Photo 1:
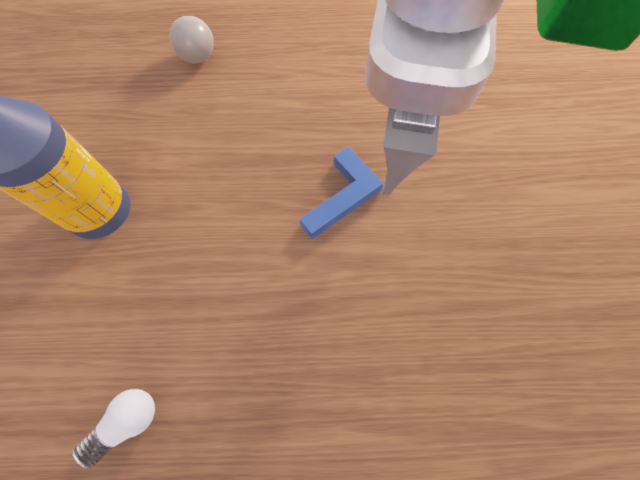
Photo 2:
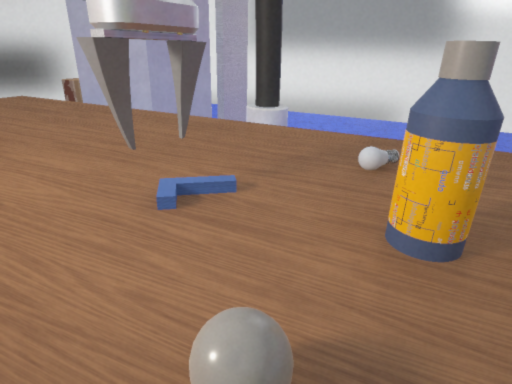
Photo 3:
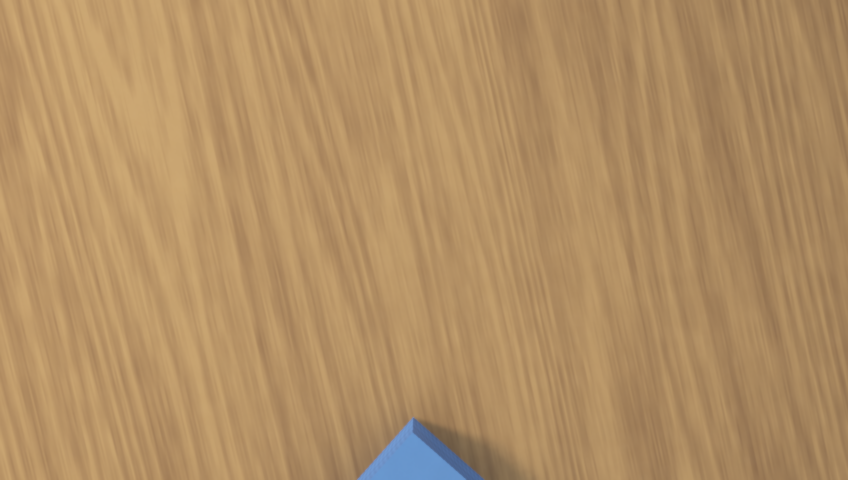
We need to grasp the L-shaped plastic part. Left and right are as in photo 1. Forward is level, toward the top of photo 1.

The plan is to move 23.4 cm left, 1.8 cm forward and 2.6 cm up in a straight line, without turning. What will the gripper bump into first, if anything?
The bottle
